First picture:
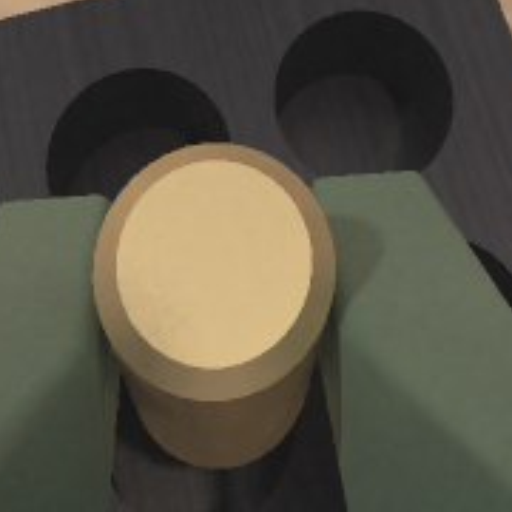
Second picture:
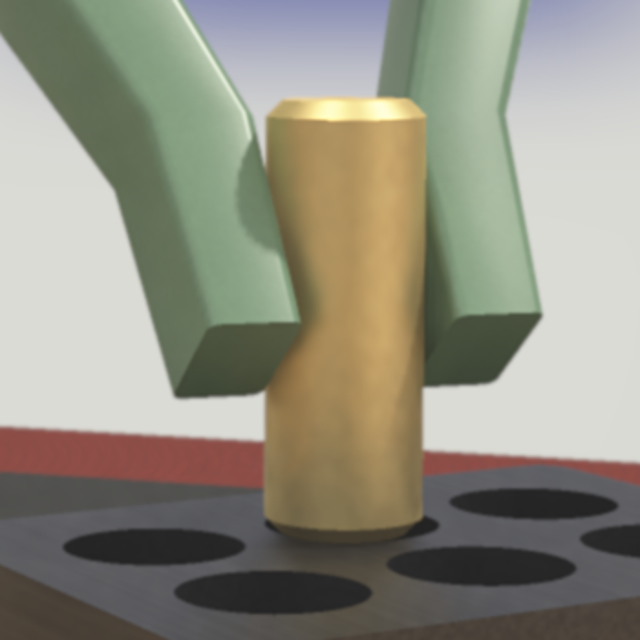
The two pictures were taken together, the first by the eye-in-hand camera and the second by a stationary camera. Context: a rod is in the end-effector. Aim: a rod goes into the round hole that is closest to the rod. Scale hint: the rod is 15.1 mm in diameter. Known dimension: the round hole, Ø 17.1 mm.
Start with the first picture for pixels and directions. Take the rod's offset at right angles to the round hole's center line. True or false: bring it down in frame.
True
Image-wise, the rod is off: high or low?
High
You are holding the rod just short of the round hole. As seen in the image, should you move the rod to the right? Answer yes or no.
No
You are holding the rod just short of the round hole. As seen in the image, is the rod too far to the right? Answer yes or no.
Yes
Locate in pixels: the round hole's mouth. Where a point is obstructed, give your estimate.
[196, 414]
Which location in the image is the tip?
[219, 369]
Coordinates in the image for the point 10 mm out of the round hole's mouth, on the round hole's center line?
[193, 396]
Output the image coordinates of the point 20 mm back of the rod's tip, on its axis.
[217, 324]
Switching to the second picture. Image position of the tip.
[343, 530]
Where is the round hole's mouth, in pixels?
[352, 523]
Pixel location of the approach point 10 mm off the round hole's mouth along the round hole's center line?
[352, 421]
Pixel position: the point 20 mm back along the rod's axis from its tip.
[344, 322]
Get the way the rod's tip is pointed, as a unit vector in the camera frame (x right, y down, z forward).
[0.00, 0.99, 0.10]
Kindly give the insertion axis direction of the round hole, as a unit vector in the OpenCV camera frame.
[0.00, 0.99, 0.10]
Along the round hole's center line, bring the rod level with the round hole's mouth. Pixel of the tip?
[343, 531]
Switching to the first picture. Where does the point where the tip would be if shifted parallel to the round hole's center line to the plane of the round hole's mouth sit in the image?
[219, 369]
